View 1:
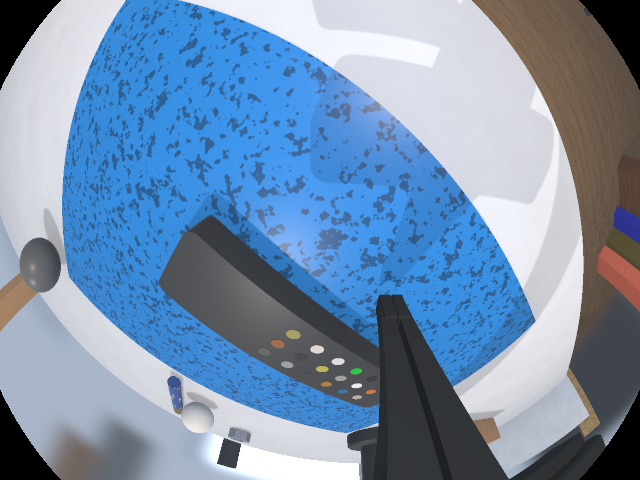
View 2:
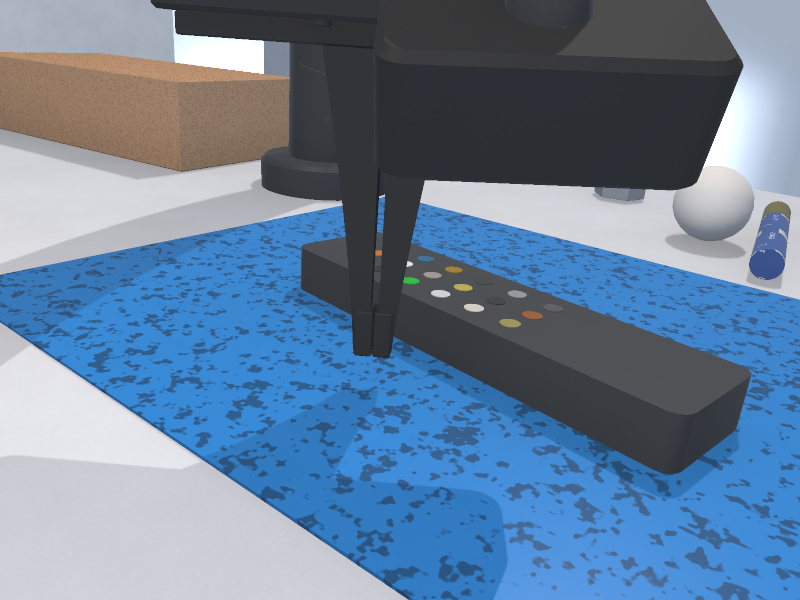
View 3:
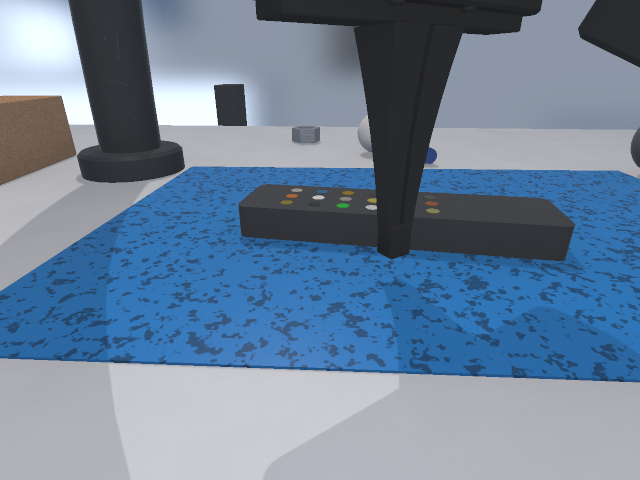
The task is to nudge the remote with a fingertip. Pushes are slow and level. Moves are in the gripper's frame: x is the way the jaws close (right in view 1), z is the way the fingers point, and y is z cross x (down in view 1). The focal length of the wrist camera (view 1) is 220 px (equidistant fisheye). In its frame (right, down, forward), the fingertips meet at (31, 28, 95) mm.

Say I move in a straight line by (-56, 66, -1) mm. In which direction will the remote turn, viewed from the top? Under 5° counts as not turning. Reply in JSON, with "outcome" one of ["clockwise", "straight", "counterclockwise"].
{"outcome": "clockwise"}
